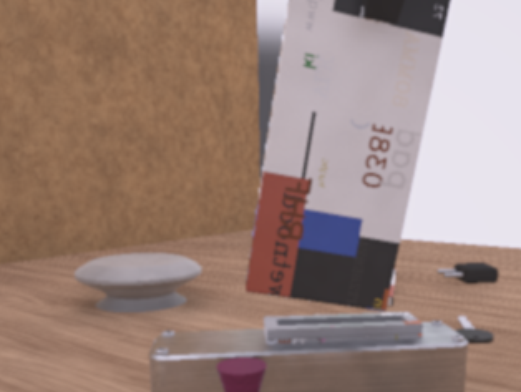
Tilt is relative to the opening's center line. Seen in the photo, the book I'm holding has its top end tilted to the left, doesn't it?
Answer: No
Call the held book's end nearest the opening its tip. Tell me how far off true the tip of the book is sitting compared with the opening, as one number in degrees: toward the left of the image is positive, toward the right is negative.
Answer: 9.7°
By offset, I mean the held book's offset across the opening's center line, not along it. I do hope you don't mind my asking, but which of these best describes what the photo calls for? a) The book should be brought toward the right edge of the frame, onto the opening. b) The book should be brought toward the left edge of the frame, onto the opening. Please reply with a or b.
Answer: a
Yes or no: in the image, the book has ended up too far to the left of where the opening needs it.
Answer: Yes
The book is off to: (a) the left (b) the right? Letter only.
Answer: a
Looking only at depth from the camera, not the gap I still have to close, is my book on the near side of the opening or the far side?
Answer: It's on the near side.
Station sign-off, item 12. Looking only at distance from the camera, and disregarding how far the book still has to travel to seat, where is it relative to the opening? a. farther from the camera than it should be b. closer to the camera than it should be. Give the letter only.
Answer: b
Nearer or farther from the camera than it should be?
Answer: nearer
